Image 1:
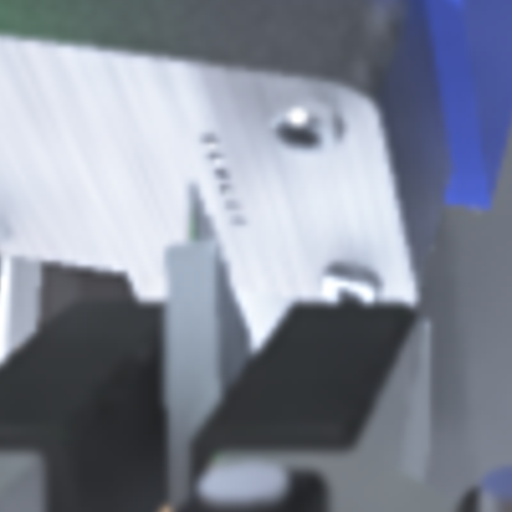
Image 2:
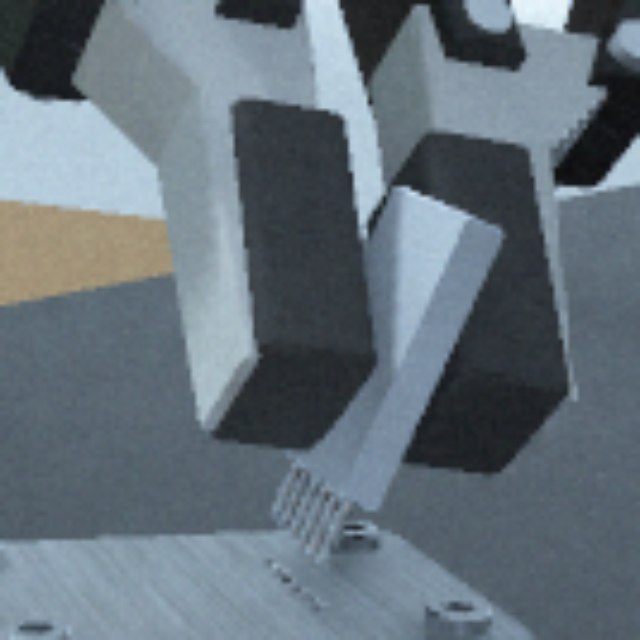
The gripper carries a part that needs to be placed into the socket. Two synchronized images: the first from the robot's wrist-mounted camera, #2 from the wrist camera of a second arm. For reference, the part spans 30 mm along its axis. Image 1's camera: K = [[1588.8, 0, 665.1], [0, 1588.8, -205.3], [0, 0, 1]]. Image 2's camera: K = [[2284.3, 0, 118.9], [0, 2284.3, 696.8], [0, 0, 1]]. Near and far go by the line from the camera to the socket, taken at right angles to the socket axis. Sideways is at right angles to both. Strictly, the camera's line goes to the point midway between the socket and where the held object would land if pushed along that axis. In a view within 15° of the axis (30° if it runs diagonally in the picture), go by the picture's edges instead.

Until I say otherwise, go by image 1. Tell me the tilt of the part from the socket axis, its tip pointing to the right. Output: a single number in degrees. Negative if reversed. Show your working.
Tip at (207, 224)
10 mm back along its center line: (212, 340)
If it were straight, that would be at (161, 340)
The difference has a component of 47.0 px to the right
At about 13.2 px/mm, that's 47.0 / 13.2 = 3.6 mm
Its tail end leans asin(3.6 / 10) = 21° that way, so its tip points to the left
Answer: -21
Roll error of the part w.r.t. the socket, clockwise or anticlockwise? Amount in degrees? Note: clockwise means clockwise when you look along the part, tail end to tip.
0 degrees
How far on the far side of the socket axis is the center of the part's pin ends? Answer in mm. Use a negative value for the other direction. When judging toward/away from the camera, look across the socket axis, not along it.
0.0
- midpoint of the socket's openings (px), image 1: (224, 182)
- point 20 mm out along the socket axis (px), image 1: (131, 417)
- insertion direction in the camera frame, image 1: [0.15, -0.70, 0.70]
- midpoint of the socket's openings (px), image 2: (294, 584)
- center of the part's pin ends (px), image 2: (296, 540)
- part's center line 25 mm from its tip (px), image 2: (422, 263)
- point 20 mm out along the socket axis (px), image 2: (307, 350)
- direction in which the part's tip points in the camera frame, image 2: [-0.39, 0.89, 0.24]
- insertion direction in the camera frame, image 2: [-0.03, 0.94, 0.33]
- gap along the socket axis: 3.9 mm
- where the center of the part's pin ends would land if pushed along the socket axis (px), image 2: (294, 584)
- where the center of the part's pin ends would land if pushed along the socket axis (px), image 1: (224, 182)
